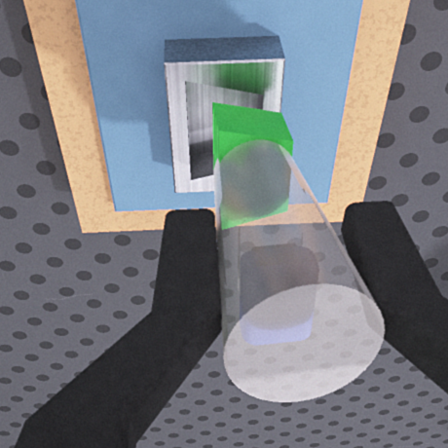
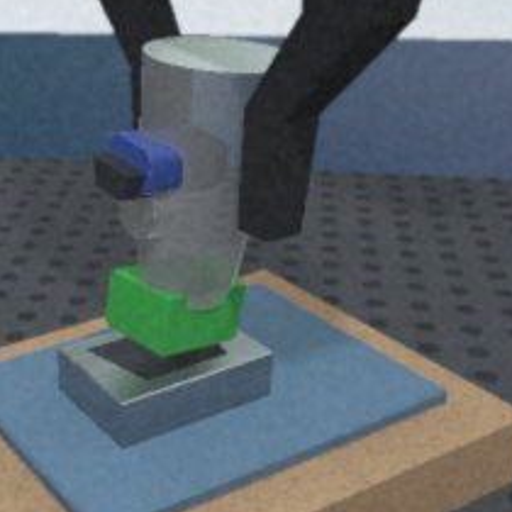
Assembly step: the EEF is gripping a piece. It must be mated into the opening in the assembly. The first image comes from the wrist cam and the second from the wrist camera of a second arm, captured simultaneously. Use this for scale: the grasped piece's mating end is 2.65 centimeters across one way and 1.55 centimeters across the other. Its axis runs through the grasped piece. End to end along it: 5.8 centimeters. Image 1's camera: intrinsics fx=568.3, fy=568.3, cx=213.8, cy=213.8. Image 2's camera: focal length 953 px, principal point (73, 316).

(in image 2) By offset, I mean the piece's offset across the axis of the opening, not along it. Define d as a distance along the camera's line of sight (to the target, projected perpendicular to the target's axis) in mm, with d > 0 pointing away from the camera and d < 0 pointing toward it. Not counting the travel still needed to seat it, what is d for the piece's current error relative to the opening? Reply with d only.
-3.6
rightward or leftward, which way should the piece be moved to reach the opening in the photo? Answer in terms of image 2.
leftward
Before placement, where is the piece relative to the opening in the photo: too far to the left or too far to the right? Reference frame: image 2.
It's too far to the right.
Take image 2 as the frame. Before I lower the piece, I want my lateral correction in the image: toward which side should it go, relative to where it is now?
The left.
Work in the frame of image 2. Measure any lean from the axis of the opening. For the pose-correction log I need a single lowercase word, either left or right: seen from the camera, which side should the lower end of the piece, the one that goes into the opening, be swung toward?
right
